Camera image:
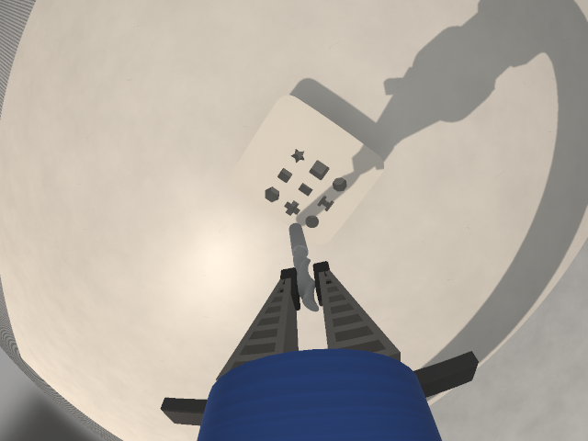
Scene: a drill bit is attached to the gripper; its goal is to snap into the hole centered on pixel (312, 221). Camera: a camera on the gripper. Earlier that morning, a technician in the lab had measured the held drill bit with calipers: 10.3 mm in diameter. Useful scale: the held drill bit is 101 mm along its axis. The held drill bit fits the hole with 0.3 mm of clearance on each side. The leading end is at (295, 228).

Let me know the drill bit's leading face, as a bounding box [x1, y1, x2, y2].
[290, 223, 300, 233]
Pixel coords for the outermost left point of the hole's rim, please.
(305, 220)
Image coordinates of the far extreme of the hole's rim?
(310, 227)
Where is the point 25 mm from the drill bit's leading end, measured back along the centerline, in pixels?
(297, 241)
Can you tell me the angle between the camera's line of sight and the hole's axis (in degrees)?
20
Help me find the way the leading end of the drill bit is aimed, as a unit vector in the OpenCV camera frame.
[-0.06, -0.29, 0.96]
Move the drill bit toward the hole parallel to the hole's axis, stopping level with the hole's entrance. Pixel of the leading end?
(296, 225)
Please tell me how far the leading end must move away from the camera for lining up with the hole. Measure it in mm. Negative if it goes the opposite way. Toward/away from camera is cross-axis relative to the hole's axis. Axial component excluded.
-5.9
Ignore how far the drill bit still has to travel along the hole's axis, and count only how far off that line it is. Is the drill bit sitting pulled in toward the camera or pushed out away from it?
Pushed out away from the camera, 5.9 mm.
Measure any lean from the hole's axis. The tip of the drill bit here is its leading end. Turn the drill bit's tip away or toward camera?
toward
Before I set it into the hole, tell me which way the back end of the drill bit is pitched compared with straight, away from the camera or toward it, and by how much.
Toward the camera by 3°
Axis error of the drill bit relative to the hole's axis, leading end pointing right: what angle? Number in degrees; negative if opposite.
-9
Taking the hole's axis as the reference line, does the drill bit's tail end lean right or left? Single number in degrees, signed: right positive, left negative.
+9
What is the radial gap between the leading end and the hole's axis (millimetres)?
13.0
